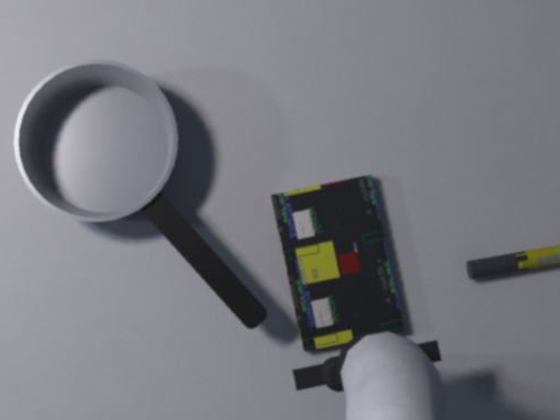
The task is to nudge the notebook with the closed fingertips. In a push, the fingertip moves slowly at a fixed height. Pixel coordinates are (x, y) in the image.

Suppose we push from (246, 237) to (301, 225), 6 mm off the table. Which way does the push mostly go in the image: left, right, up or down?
right

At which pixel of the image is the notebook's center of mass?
(337, 262)

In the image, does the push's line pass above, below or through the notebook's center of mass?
Above it

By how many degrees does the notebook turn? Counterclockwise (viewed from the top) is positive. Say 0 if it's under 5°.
-13
